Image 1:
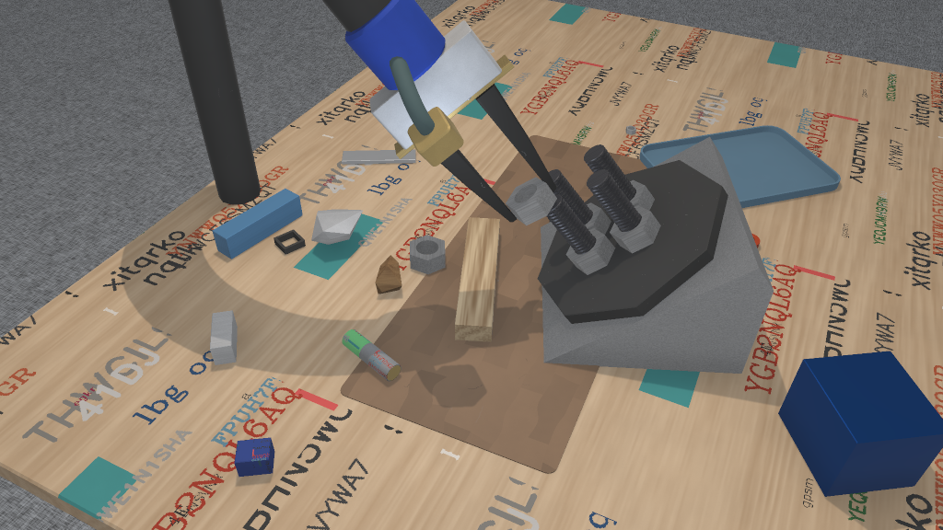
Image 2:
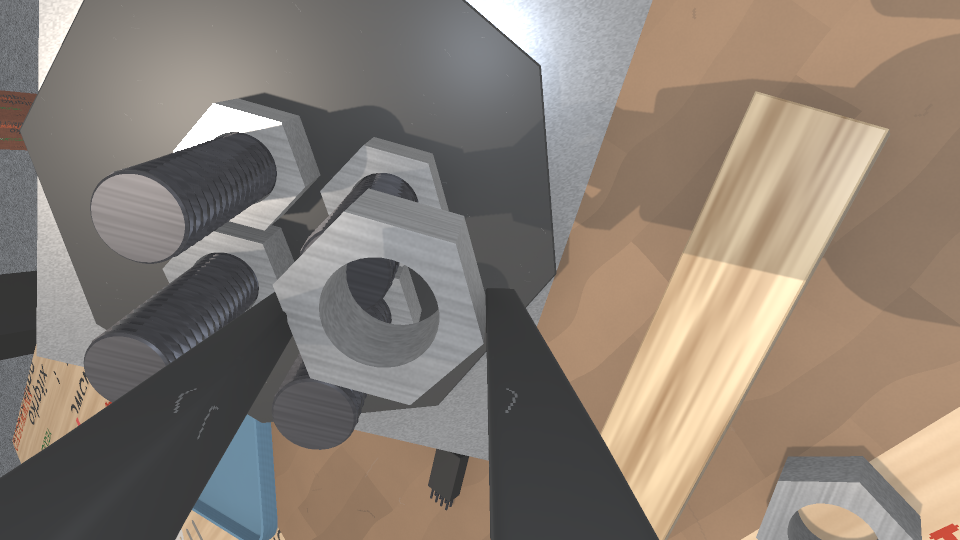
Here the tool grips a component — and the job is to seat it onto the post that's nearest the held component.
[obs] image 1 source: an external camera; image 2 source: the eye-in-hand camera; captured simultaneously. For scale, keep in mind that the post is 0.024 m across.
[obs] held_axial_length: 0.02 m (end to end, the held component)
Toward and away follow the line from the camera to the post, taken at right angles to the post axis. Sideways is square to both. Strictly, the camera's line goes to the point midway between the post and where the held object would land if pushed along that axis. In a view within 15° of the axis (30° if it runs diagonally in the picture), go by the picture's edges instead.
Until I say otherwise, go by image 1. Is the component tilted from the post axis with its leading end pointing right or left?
Left
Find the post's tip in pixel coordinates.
[551, 203]
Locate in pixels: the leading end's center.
[536, 208]
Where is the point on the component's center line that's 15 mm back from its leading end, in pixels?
[528, 197]
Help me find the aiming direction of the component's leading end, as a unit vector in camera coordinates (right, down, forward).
[0.56, 0.66, 0.51]
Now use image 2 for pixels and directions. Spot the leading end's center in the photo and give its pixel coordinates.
[397, 277]
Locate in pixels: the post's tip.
[344, 272]
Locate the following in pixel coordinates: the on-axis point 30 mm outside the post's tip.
[310, 327]
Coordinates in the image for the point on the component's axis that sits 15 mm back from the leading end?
[384, 303]
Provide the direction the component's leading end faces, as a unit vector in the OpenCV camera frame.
[0.05, -0.35, 0.93]
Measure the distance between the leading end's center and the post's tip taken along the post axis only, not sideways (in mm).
5
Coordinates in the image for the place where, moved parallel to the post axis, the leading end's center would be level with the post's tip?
[400, 270]
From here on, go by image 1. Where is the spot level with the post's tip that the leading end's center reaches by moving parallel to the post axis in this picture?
[539, 212]
